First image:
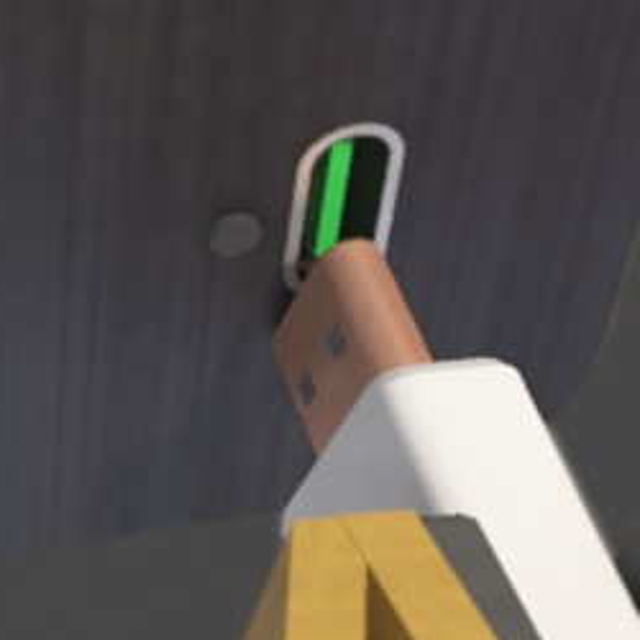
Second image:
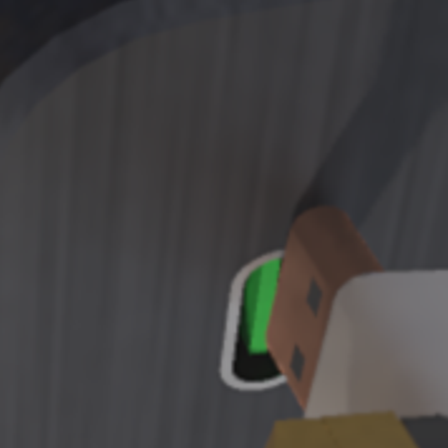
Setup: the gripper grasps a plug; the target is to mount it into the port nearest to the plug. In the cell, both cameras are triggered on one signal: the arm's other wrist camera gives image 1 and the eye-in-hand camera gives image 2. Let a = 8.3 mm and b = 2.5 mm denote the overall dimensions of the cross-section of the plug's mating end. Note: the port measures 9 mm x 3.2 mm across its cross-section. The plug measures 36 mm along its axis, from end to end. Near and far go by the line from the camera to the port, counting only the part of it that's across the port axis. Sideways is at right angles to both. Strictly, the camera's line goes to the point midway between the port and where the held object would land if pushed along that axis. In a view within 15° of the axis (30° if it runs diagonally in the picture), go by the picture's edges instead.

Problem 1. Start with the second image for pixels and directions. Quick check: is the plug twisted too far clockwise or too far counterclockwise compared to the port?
clockwise
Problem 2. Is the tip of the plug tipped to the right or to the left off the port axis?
Left
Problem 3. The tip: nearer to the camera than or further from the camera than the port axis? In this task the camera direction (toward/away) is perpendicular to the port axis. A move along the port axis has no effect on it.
Nearer
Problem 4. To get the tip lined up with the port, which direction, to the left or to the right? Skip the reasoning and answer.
Left
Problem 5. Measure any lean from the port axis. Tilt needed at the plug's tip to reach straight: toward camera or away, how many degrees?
Toward, 9°
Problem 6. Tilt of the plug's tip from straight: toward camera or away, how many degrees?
Away, 9°
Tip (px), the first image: (321, 292)
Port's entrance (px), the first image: (341, 212)
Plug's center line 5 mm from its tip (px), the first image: (368, 399)
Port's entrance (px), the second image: (271, 321)
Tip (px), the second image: (303, 277)
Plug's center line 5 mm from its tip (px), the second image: (352, 356)
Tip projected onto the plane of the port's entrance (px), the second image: (296, 263)
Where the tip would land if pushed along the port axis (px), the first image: (313, 278)
